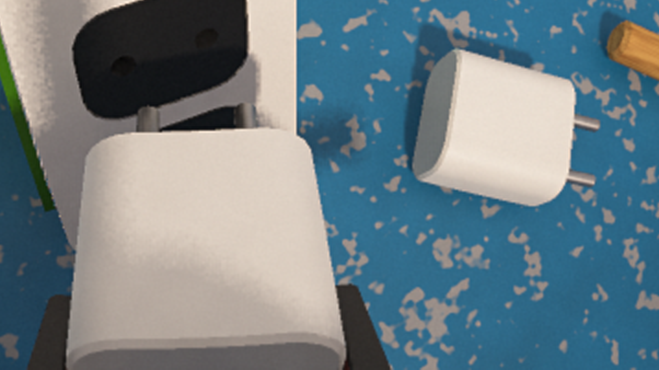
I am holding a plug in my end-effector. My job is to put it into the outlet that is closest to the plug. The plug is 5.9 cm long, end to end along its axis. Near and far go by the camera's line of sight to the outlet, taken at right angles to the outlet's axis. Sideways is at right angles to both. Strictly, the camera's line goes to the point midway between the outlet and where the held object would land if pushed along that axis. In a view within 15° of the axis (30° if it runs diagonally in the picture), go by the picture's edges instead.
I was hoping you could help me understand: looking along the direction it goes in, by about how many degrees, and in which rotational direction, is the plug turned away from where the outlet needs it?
3° clockwise

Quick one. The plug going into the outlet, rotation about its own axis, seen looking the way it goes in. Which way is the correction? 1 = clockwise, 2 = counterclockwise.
2

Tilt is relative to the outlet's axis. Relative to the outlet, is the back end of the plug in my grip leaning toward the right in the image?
No

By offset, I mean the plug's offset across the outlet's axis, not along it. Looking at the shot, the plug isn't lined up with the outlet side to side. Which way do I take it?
Right

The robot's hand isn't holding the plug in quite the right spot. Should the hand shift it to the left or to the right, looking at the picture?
It should shift it to the right.

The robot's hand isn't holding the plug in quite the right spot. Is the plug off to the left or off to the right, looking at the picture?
It's off to the left.

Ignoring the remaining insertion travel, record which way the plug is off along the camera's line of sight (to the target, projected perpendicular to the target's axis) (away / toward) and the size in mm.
Away, 0.9 mm

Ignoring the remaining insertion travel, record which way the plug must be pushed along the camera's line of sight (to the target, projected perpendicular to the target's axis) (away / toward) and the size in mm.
Toward, 0.9 mm

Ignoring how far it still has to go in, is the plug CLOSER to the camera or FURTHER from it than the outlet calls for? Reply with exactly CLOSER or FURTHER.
FURTHER
